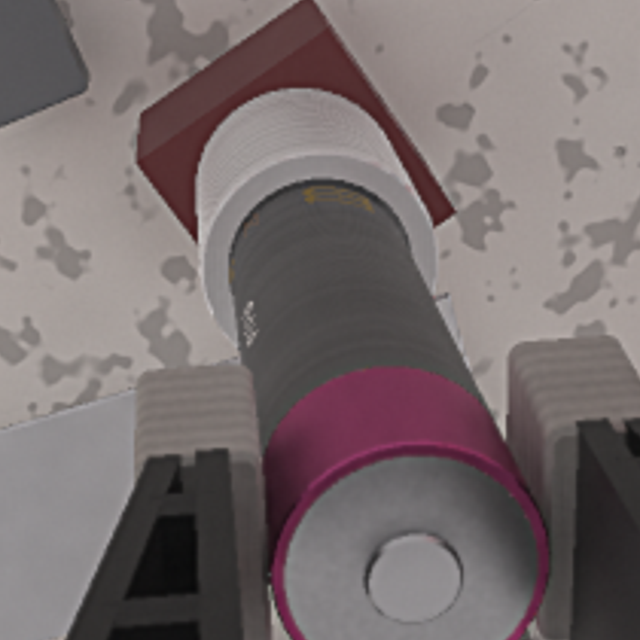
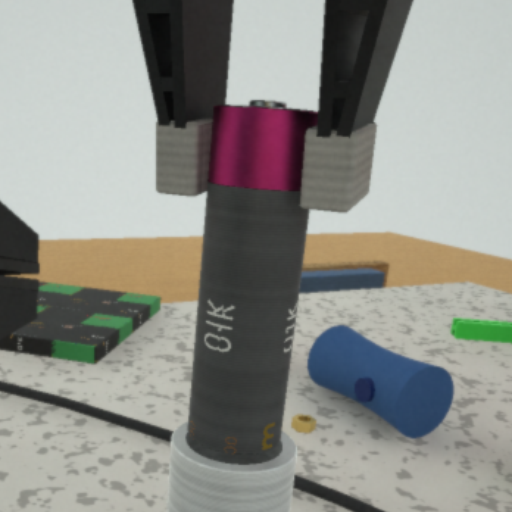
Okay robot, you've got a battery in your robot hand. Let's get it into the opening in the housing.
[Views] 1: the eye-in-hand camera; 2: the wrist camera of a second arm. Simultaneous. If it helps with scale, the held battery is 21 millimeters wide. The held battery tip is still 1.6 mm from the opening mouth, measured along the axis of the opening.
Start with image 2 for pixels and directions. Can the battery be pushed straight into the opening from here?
Yes. It's lined up and straight, so guide it straight in.
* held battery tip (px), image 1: (319, 271)
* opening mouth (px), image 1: (320, 267)
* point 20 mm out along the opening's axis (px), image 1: (337, 328)
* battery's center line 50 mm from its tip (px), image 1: (376, 455)
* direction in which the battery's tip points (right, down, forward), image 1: [-0.07, -0.30, 0.95]
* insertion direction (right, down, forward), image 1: [-0.06, -0.31, 0.95]
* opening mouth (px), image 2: (234, 441)
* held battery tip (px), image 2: (233, 434)
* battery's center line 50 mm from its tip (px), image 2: (256, 211)
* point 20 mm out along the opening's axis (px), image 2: (241, 358)
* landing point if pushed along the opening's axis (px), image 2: (233, 440)
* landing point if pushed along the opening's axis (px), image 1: (318, 266)
